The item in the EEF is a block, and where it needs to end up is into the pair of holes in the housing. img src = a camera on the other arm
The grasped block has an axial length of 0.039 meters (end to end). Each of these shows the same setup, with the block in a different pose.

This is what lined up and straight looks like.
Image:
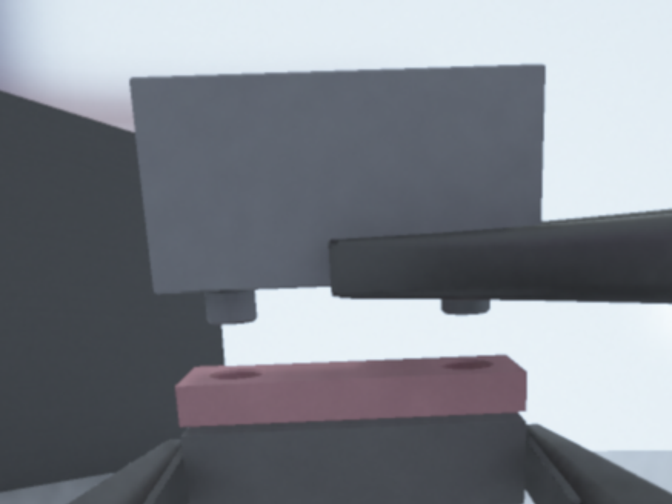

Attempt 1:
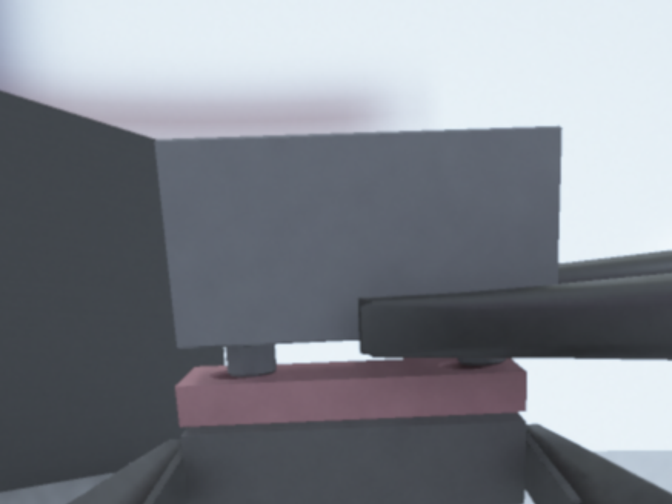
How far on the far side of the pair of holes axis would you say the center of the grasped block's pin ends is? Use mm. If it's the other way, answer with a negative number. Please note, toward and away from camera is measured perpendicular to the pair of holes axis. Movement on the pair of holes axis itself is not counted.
-0.8

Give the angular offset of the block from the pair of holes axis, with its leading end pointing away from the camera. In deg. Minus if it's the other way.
-1

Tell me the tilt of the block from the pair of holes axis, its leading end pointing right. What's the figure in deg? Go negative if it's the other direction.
0

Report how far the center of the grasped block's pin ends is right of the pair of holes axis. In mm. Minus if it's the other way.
2.9

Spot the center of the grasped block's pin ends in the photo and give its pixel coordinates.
(367, 367)

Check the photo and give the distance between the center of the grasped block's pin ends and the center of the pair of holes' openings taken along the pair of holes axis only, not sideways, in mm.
0.2 mm

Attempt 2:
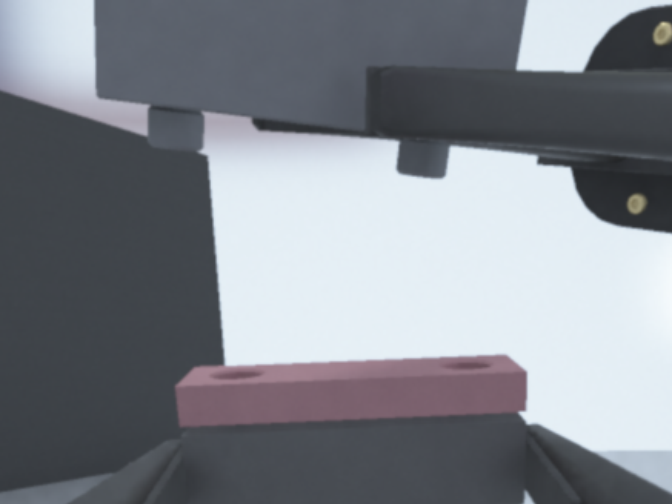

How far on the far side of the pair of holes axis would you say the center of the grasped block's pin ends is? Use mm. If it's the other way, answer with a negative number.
1.1

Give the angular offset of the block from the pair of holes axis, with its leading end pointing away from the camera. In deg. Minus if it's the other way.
7

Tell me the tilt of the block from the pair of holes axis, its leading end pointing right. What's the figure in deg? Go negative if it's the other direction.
-8

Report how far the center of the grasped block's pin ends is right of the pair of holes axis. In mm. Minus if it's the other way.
-6.8

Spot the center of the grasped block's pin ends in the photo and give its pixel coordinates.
(302, 163)

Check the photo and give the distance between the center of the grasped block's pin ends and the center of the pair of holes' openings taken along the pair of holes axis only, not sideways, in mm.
35.4 mm
